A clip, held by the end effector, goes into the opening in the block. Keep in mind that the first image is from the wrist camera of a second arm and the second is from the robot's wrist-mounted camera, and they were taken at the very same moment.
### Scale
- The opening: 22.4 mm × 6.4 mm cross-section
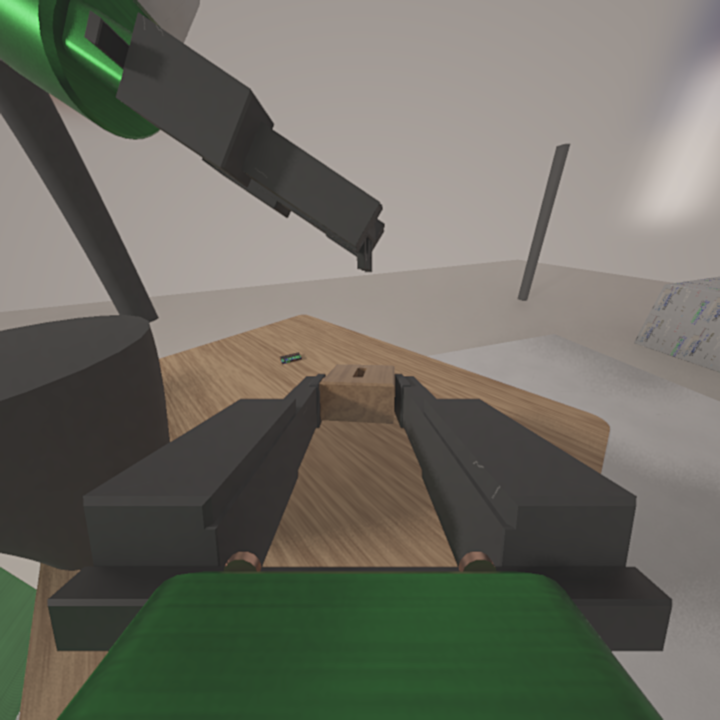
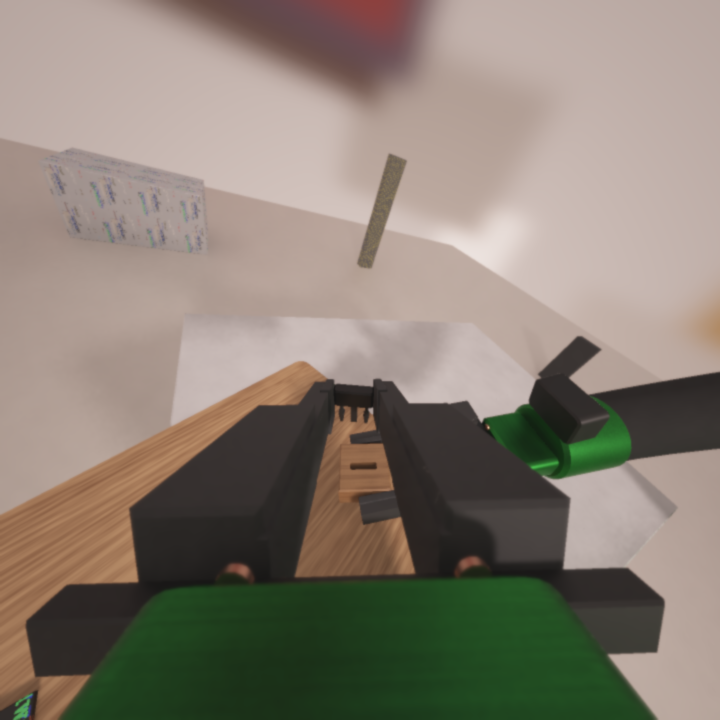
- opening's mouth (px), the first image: x=360, y=372
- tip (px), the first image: x=365, y=270
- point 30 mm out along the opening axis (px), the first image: x=359, y=323
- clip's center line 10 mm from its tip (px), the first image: x=365, y=252
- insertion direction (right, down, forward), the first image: [0.01, 0.97, 0.23]
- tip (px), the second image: x=354, y=419
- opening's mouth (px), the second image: x=363, y=465
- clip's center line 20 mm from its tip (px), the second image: x=353, y=400
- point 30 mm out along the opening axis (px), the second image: x=364, y=446
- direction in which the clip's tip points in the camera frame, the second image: [-0.01, 0.76, 0.65]
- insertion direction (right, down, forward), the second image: [-0.01, 0.76, 0.65]
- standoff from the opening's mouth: 60.7 mm
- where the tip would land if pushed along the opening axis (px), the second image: x=354, y=462
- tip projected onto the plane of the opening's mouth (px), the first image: x=365, y=369
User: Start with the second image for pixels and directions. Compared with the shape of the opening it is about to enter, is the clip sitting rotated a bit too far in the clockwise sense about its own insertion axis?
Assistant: Yes
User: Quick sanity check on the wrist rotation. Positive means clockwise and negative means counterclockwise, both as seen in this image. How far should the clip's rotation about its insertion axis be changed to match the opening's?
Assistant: -7°
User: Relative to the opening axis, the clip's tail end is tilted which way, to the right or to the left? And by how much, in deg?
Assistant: 0°
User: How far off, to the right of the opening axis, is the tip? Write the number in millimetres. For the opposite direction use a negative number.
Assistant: -7.6
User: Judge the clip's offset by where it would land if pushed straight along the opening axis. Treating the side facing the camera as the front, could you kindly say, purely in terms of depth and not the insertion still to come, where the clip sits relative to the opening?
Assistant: Behind it
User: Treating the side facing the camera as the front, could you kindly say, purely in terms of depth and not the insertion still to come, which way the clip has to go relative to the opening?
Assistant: Toward the front
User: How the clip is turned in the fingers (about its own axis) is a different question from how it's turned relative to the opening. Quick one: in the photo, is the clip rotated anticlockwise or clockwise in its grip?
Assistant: It's rotated clockwise in its grip.
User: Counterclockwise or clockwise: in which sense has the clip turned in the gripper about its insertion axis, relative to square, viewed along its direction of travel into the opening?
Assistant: Clockwise
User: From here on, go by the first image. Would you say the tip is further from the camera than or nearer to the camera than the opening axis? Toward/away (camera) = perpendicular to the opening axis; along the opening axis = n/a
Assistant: further
